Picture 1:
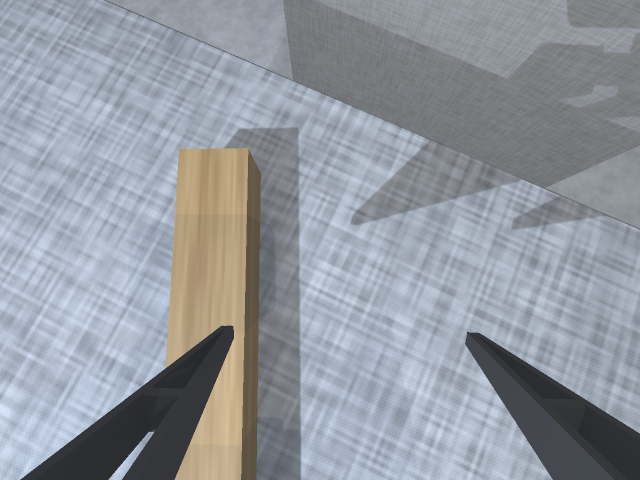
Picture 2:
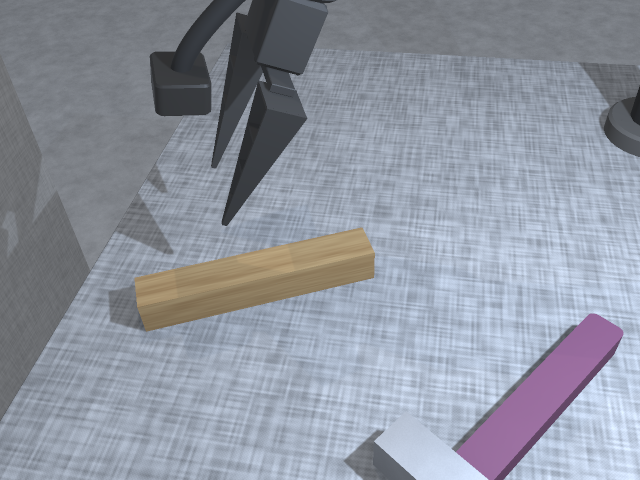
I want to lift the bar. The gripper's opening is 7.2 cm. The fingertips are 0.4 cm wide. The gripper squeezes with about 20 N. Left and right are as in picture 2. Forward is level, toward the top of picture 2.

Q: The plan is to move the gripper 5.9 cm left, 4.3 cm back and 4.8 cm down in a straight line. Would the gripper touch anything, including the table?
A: Yes
